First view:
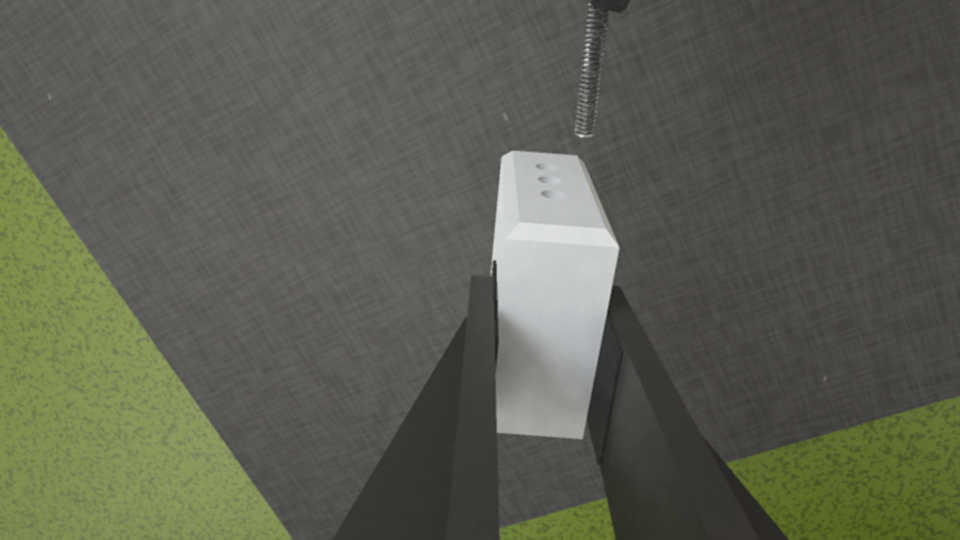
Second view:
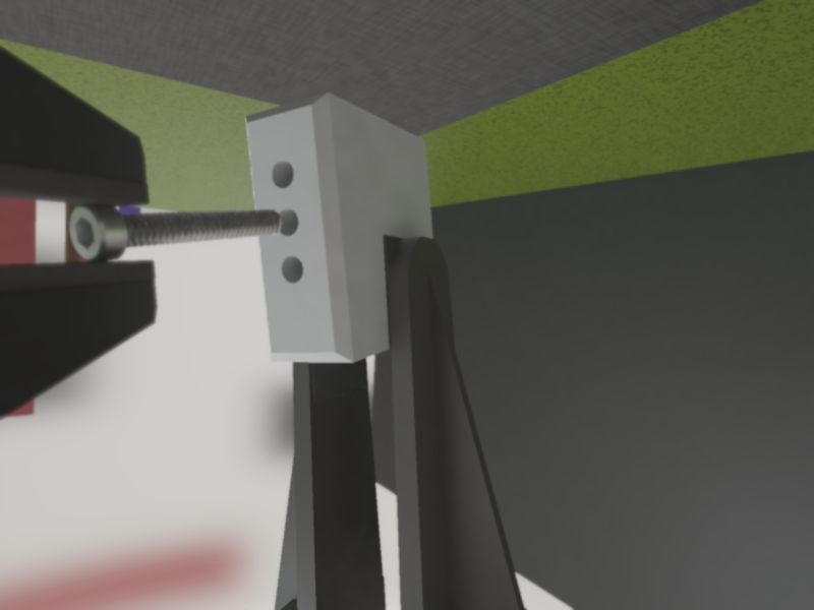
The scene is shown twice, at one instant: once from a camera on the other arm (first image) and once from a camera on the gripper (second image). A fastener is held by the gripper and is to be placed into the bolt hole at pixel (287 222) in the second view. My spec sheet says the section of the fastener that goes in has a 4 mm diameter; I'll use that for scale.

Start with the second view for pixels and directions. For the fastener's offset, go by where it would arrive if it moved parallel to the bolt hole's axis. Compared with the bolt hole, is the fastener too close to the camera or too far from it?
Too close
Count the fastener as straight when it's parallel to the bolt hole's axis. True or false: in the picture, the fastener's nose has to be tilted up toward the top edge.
False
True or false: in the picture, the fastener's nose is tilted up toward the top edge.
True
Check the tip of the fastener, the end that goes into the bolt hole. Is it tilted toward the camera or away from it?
Toward the camera
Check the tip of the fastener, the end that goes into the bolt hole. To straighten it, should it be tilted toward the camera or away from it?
Away from it
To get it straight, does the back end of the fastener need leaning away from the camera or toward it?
Toward the camera
